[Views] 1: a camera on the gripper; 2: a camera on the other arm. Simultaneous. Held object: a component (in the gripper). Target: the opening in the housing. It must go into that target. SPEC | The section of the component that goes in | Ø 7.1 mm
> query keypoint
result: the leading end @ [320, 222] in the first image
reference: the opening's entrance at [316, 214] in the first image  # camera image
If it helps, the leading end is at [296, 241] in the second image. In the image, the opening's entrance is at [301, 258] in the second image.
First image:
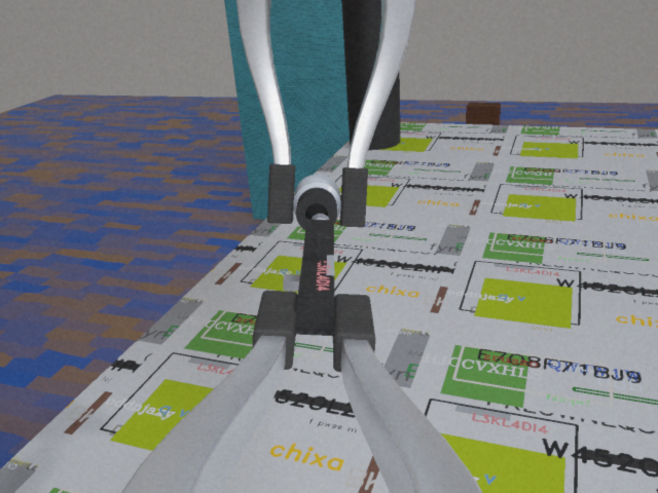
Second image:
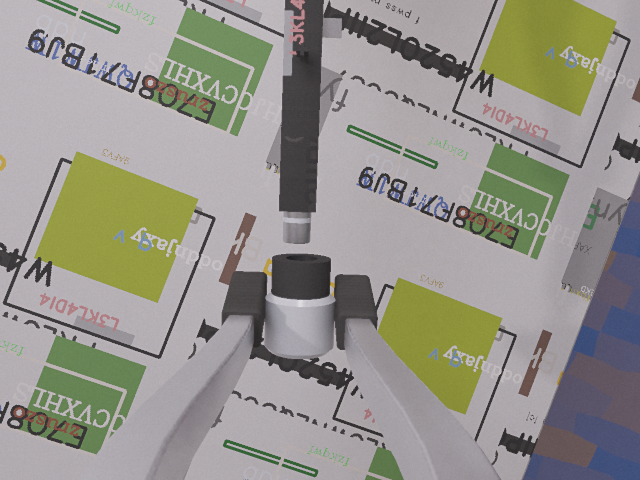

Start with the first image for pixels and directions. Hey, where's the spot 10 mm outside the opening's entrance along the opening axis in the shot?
[316, 223]
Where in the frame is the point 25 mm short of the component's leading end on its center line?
[318, 247]
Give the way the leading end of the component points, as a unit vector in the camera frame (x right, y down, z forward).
[0.01, -0.35, 0.94]
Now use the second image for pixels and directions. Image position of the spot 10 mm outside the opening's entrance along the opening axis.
[302, 218]
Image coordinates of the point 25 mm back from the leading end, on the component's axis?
[299, 143]
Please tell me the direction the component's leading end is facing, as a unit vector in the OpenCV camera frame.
[-0.04, 0.99, 0.13]
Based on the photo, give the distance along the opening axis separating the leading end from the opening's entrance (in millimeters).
3.8 mm
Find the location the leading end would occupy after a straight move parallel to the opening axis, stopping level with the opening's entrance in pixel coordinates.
[296, 256]
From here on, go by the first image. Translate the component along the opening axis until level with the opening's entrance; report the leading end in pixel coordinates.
[320, 219]
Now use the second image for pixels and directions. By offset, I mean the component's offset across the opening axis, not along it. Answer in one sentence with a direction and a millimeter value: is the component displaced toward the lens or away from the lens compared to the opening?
It is displaced 1.9 mm away from the lens.
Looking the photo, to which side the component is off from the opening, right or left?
Left
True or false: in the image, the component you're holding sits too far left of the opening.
True
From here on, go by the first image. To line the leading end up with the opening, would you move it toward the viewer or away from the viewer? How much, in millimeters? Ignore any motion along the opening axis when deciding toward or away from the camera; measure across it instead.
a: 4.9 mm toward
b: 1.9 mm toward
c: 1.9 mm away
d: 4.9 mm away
b
